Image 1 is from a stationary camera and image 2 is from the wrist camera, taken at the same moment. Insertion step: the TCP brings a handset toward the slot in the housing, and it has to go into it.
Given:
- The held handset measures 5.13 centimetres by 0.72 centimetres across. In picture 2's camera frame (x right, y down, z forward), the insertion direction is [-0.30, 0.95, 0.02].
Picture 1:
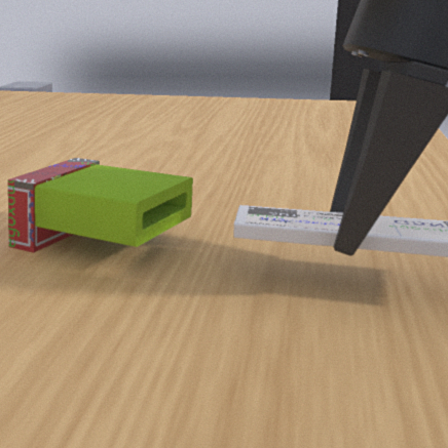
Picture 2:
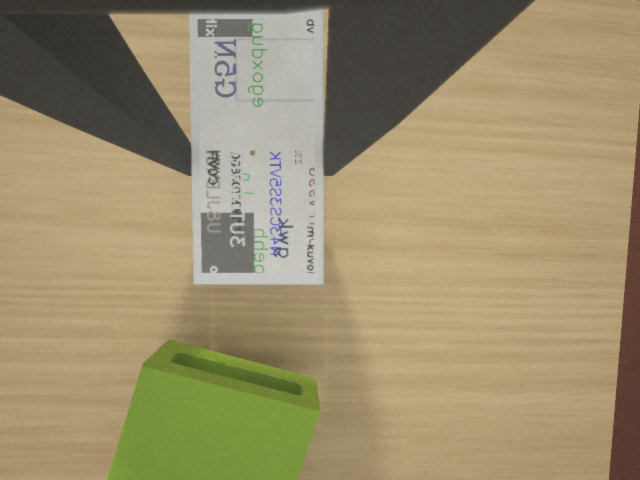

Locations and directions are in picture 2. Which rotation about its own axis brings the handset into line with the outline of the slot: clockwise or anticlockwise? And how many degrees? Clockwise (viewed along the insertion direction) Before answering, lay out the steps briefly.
Across its tip, its midline runs from (197, 283) to (321, 283)
Matched to the slot, that would run from (195, 284) to (321, 282)
So it's rolled about 5° clockwise
Answer: Anticlockwise, 5 degrees
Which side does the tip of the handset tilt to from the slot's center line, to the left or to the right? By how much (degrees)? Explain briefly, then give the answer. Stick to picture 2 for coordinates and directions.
Tip at (259, 283)
50 mm back along its center line: (258, 158)
If it were straight, that would be at (296, 165)
The difference has a component of 38.4 px to the left
At about 2.55 px/mm, that's 38.4 / 2.55 = 15.1 mm
Its rear end leans asin(15.1 / 50) = 18° that way, so its tip points to the right
Answer: Right, 18 degrees
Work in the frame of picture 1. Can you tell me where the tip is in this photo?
(236, 220)
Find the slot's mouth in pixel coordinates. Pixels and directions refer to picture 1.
(165, 210)
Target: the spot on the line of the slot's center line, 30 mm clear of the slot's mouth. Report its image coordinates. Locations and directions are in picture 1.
(220, 219)
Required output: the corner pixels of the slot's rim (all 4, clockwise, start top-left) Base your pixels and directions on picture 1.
(142, 213), (187, 191), (186, 207), (142, 230)
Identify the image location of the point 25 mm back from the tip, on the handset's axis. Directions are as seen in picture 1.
(289, 224)
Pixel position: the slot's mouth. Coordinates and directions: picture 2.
(239, 372)
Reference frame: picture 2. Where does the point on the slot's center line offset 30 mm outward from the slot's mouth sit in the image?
(261, 302)
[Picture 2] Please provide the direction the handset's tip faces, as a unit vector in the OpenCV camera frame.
[0.00, 1.00, 0.04]
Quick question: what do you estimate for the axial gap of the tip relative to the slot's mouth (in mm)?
37.4 mm
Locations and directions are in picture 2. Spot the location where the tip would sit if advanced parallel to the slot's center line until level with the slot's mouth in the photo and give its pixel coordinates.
(232, 371)
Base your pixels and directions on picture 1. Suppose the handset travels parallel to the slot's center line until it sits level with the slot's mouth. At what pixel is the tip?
(168, 209)
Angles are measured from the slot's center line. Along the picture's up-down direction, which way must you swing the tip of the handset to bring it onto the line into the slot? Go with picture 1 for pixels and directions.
Upward
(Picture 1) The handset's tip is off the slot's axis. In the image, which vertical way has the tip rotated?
Down
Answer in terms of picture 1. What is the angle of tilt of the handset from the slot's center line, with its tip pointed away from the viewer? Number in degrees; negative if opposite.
-17
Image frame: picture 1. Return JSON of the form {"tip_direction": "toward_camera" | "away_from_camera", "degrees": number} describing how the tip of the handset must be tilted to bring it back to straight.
{"tip_direction": "away_from_camera", "degrees": 17}
